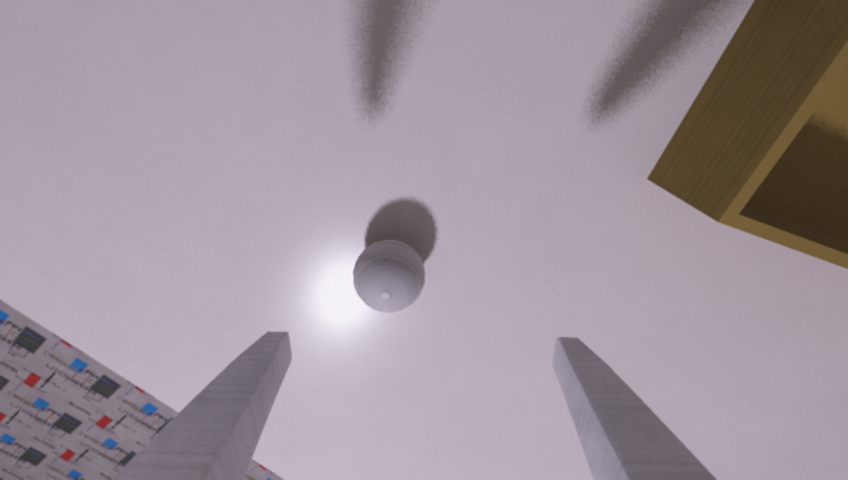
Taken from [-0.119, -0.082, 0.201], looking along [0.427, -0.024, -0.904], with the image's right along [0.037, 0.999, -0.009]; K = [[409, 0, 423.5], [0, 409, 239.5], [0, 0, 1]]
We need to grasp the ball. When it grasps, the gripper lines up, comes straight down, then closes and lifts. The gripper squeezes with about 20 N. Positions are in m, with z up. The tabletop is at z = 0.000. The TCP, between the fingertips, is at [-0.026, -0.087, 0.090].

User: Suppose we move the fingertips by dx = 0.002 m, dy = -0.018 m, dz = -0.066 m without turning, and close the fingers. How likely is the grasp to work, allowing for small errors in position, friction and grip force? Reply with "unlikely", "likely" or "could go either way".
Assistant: could go either way
